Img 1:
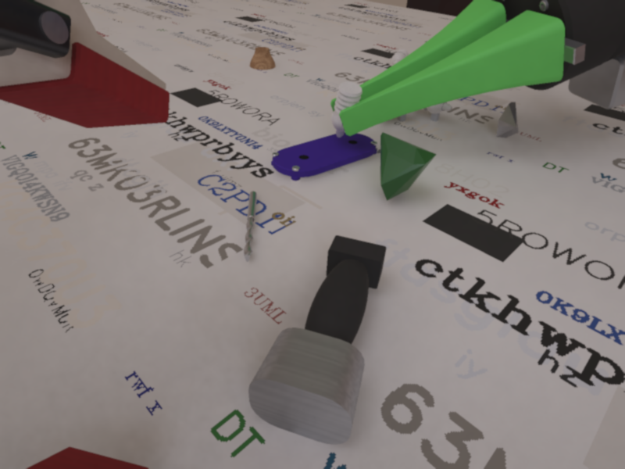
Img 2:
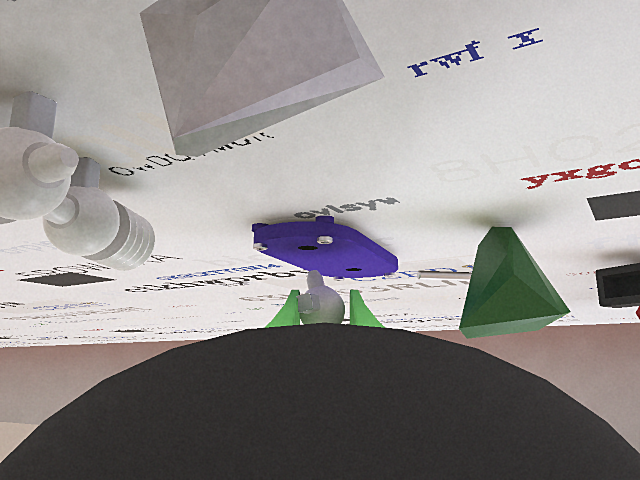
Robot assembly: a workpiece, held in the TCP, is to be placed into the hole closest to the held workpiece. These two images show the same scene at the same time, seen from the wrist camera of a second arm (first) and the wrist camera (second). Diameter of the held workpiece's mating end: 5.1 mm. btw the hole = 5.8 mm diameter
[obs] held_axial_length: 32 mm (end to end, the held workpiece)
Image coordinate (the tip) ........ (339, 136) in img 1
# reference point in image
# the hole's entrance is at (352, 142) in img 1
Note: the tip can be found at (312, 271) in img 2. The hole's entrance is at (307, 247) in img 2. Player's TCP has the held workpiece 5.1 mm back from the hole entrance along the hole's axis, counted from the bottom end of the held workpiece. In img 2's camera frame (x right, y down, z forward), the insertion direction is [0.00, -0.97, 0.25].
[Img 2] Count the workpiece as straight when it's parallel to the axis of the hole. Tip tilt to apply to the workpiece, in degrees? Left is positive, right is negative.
-13°
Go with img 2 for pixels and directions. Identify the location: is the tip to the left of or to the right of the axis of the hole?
right
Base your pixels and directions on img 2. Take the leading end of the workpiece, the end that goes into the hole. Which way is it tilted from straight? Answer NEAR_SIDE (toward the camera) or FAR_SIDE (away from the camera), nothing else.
FAR_SIDE
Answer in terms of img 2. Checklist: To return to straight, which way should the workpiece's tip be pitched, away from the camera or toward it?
The tip should be pitched 4° toward the camera.
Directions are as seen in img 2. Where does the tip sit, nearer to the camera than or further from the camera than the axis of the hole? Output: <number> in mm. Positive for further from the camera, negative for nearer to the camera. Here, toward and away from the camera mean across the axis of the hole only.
+9.7
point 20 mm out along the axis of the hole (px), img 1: (356, 110)
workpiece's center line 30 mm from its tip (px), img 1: (350, 91)
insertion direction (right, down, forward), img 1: [-0.04, 0.80, 0.60]
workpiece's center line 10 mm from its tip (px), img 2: (320, 303)
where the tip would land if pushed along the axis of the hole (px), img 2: (312, 255)
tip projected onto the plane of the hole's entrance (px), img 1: (338, 144)
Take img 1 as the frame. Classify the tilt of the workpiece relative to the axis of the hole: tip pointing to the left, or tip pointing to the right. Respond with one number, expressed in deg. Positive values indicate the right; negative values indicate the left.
-8
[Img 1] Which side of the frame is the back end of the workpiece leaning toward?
Right
